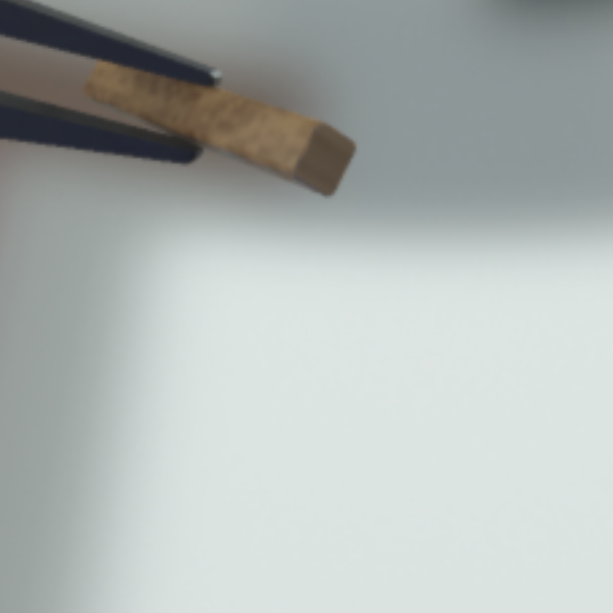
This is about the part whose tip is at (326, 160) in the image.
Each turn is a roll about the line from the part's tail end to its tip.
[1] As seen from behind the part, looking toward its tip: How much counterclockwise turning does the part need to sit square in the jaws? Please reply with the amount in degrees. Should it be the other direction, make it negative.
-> -18
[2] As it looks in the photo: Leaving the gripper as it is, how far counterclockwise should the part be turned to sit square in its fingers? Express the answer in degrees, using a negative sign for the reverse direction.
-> 18
